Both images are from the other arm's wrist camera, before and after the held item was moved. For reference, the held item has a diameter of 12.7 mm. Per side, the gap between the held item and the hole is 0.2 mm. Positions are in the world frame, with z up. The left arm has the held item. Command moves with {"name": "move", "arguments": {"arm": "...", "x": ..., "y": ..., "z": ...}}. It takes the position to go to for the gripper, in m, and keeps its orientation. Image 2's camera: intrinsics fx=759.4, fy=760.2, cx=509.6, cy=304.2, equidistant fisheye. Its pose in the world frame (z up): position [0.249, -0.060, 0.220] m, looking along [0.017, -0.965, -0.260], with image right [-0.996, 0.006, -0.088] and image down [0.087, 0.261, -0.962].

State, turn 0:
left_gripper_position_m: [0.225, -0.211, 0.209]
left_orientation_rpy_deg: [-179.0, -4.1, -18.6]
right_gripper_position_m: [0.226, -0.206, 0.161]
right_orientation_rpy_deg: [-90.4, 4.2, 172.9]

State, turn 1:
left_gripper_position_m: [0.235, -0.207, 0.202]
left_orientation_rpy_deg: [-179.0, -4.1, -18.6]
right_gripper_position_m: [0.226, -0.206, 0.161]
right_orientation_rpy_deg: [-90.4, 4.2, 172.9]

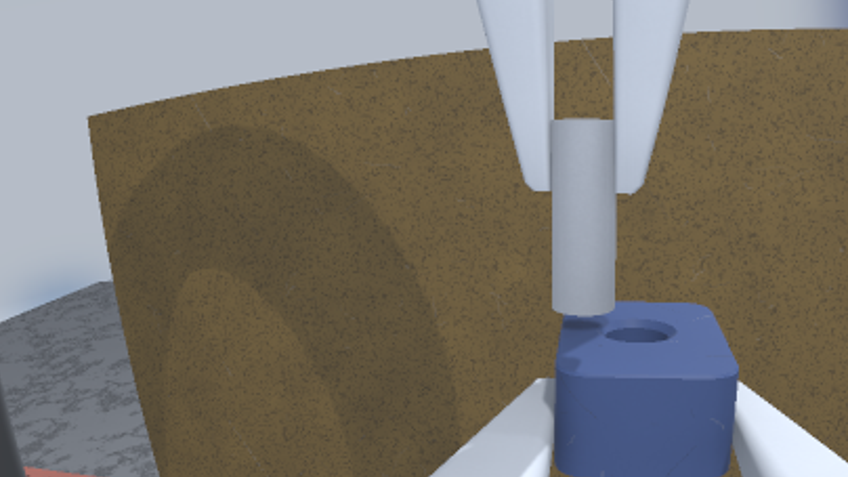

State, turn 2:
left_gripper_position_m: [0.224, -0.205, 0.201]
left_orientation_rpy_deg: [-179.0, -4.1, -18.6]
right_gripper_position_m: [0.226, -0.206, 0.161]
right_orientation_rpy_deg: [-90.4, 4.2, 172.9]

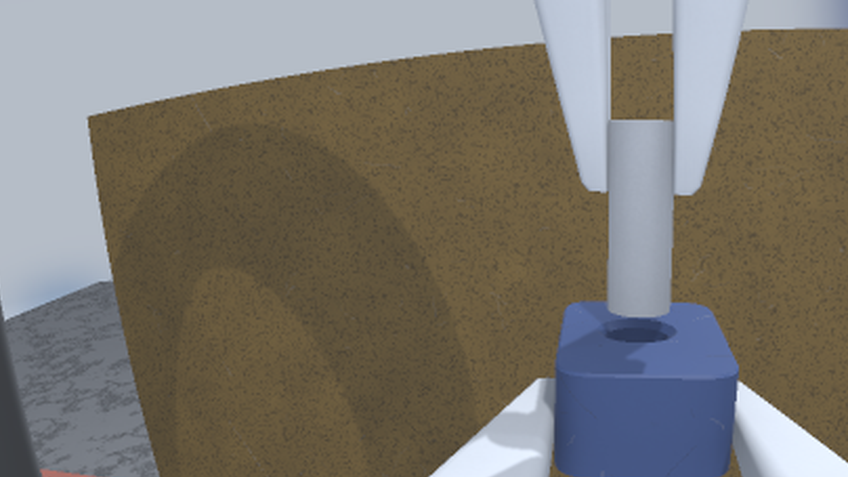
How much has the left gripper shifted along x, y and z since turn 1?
[-0.011, 0.002, -0.001]
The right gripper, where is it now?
[0.226, -0.206, 0.161]
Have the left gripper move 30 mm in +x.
{"name": "move", "arguments": {"arm": "left", "x": 0.254, "y": -0.205, "z": 0.201}}
